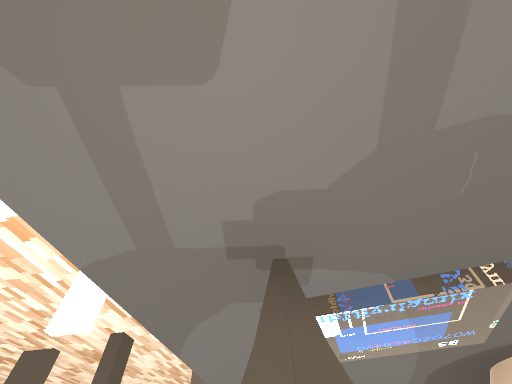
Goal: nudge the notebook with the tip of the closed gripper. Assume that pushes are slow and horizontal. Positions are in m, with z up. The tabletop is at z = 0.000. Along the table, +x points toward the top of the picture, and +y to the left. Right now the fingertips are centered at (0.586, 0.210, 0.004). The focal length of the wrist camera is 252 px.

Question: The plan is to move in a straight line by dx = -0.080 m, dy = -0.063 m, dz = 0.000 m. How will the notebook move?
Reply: It slides, and turns counterclockwise by about 15° (seen from above).

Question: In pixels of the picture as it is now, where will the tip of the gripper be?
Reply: (367, 331)

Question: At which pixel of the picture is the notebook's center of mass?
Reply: (380, 325)

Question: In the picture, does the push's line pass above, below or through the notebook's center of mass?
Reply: Below it
